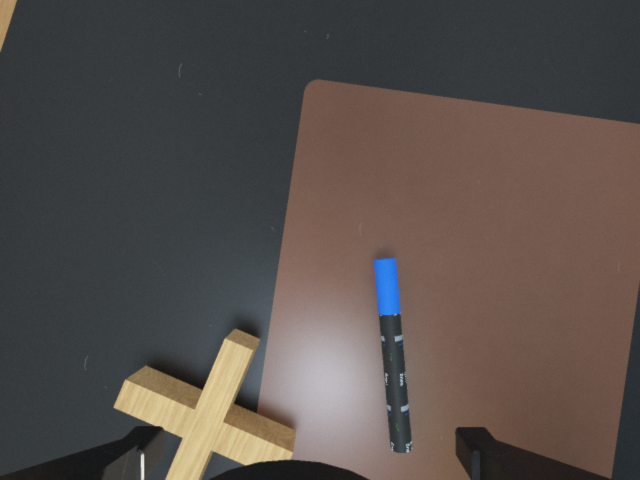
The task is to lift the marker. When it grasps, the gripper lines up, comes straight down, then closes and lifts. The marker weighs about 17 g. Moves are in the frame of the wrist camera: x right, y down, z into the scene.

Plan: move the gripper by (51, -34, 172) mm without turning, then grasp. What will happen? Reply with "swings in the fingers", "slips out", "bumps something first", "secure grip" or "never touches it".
secure grip
